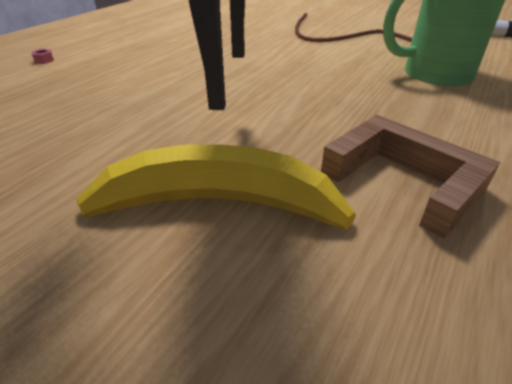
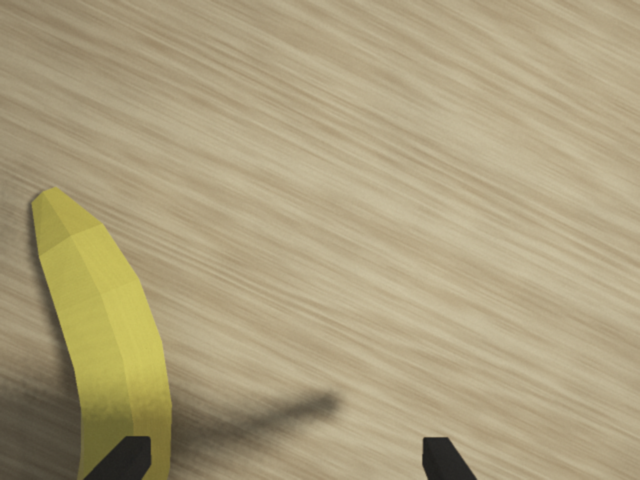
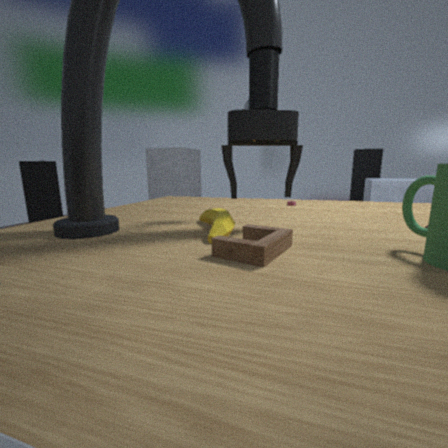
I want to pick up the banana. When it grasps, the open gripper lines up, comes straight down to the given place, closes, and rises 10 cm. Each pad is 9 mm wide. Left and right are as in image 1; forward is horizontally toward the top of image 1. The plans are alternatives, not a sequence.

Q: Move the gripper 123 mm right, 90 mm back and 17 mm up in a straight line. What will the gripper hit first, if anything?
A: Nothing

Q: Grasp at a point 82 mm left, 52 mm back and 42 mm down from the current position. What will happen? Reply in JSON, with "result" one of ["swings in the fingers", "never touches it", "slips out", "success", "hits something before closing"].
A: {"result": "slips out"}

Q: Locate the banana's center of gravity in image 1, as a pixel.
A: [217, 179]

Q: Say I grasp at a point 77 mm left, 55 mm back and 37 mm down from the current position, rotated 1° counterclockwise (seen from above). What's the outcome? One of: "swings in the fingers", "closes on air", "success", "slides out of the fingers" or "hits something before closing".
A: slides out of the fingers

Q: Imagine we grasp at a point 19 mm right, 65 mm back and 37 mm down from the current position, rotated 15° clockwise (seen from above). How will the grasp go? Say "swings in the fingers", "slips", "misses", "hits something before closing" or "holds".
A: holds

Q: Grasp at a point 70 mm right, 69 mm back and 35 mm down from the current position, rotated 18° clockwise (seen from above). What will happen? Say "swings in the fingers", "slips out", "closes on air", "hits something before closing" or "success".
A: hits something before closing

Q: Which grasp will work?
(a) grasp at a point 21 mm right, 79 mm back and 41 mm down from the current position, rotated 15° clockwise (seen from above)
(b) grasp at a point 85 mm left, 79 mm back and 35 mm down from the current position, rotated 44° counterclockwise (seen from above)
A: (a)

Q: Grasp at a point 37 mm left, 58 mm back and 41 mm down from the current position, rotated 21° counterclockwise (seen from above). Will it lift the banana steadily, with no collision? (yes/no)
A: yes

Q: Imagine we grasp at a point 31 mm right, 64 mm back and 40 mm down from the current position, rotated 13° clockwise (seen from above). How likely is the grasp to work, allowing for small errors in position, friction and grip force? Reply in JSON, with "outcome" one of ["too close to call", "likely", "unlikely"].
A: {"outcome": "likely"}

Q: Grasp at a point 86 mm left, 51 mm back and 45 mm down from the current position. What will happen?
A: A finger catches its edge, and pushes it aside.
